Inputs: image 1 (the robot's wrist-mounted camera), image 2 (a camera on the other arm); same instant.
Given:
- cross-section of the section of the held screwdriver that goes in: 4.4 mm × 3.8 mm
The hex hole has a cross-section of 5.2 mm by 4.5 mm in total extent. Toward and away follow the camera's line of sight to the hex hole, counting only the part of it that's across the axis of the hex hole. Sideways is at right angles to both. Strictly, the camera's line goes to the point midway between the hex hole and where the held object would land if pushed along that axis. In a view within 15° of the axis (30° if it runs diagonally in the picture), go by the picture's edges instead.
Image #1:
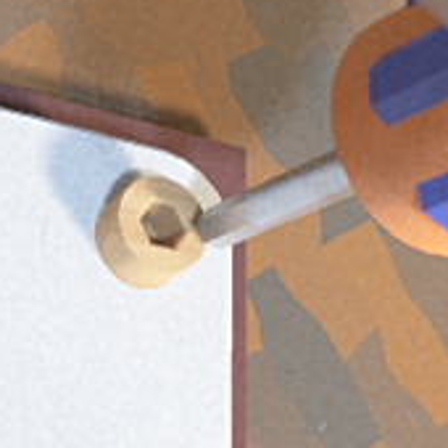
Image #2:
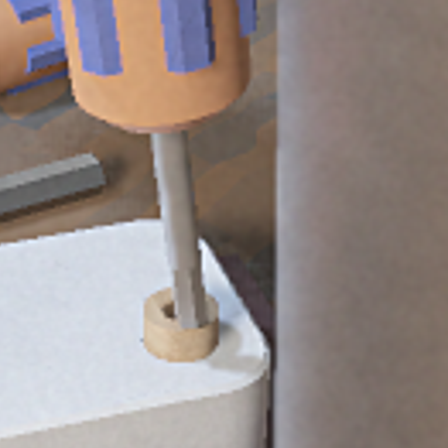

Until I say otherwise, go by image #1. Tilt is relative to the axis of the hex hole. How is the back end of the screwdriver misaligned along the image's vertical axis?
Tilted down
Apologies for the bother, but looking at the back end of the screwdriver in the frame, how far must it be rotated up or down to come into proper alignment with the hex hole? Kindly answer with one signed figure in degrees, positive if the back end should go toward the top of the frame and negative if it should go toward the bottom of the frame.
+5°
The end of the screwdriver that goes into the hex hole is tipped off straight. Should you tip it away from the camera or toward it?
toward
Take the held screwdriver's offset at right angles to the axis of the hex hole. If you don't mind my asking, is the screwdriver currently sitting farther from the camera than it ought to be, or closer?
farther
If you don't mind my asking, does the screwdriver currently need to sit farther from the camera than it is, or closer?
closer
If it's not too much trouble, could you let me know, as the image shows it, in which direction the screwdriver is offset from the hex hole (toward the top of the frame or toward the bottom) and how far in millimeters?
Toward the bottom of the frame, 3 mm
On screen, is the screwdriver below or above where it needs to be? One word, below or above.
below
